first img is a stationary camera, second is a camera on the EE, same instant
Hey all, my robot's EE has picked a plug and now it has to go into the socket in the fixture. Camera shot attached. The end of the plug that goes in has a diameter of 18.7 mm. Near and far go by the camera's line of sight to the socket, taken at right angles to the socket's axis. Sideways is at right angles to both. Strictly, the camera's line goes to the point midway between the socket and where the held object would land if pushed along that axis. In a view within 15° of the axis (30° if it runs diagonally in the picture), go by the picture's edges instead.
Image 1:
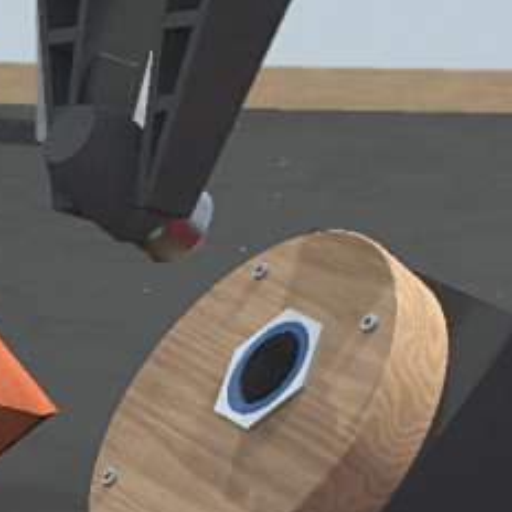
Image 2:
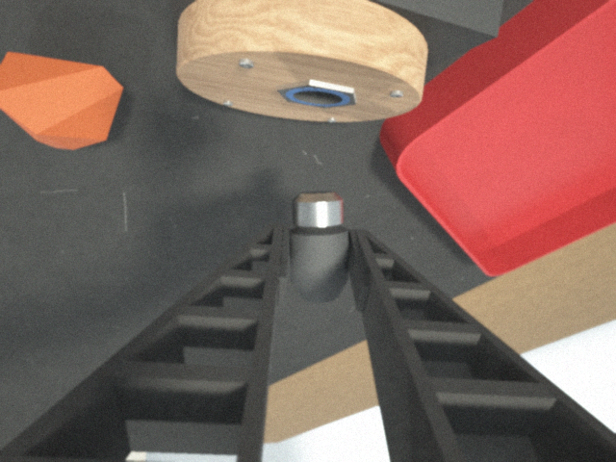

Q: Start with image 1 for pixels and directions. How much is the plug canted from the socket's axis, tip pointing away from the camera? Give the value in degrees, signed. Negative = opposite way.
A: 7

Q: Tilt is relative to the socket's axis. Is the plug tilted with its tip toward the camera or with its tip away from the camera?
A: It's tilted 7° with its tip away from the camera.

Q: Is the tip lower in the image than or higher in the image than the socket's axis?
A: higher
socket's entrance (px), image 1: (267, 367)
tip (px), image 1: (187, 233)
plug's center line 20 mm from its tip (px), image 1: (128, 184)
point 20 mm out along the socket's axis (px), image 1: (206, 318)
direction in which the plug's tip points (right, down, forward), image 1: [0.66, 0.48, 0.58]
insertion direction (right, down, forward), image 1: [0.71, 0.52, 0.47]
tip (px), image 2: (317, 192)
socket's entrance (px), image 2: (317, 97)
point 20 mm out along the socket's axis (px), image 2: (313, 150)
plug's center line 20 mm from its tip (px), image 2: (318, 245)
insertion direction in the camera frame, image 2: [0.09, -0.99, -0.14]
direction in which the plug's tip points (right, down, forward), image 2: [-0.03, -0.98, -0.18]
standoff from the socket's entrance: 35.9 mm
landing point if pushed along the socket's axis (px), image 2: (326, 90)
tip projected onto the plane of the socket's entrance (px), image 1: (297, 323)
